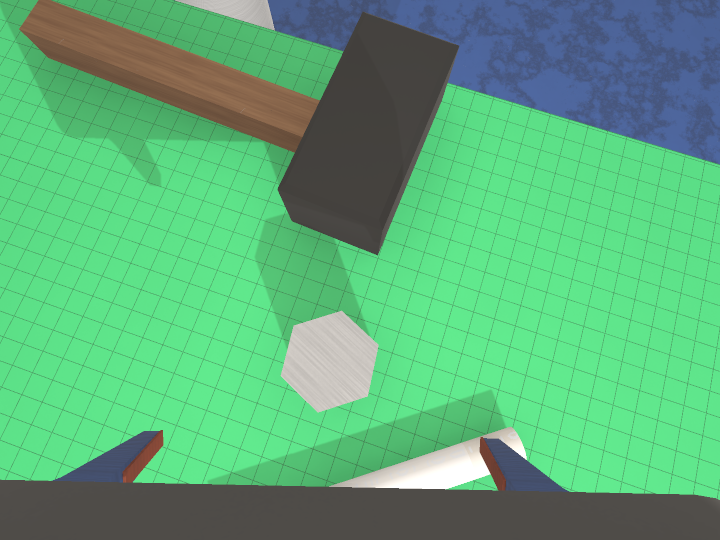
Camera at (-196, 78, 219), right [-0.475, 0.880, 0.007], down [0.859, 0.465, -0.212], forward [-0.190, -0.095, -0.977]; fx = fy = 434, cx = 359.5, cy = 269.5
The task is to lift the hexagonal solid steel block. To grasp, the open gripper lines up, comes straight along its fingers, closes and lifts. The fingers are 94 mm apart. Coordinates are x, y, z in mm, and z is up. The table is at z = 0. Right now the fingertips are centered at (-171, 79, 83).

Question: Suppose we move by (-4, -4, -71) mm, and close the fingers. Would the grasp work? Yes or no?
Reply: No

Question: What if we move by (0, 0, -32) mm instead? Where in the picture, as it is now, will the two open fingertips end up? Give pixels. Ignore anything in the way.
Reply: (200, 422) and (454, 428)

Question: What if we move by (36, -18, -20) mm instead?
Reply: (82, 501) and (366, 507)
